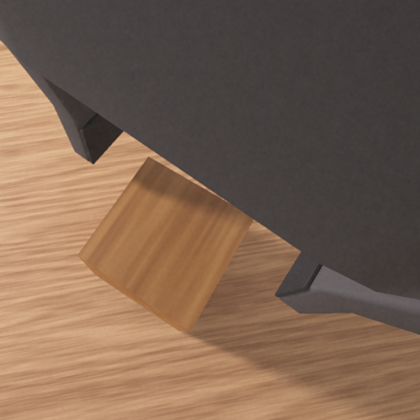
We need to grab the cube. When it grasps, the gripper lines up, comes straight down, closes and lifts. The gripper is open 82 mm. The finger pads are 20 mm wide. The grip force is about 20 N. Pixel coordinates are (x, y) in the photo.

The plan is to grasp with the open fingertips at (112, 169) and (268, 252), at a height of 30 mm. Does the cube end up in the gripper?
Yes
